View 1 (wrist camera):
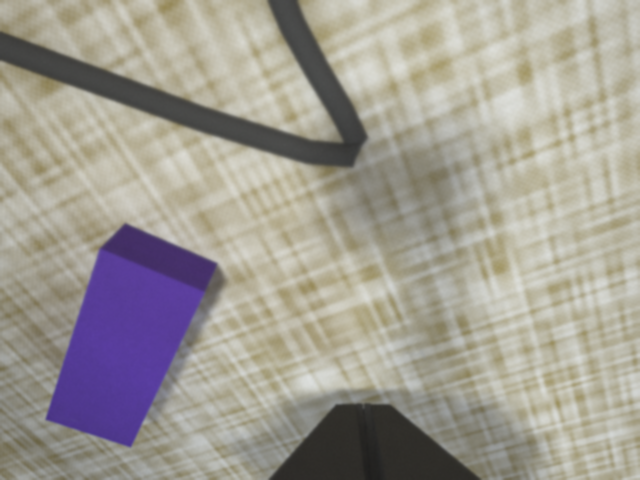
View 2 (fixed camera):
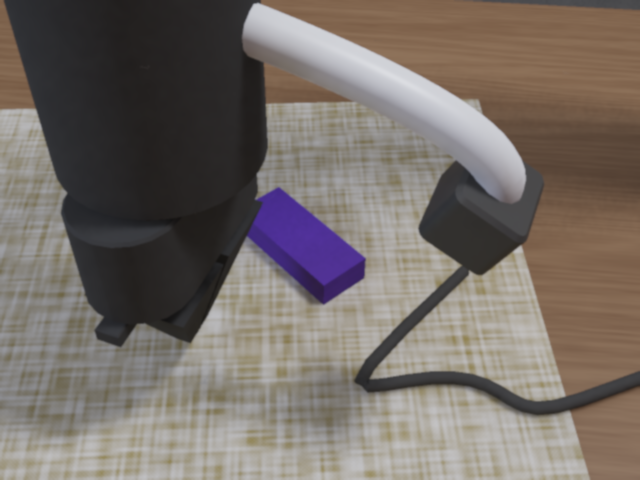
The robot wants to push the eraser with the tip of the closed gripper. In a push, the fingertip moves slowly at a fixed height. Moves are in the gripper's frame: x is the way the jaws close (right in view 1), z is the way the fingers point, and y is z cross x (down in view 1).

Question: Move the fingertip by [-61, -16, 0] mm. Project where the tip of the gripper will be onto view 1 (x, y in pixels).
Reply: [133, 367]

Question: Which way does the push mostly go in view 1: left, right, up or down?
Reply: left

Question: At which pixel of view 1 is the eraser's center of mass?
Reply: [128, 344]

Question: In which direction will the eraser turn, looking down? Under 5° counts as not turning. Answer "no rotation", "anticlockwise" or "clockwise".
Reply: clockwise

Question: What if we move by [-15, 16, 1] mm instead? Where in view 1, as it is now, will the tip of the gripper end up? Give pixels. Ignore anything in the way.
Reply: [309, 445]

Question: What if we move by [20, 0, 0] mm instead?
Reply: [436, 410]
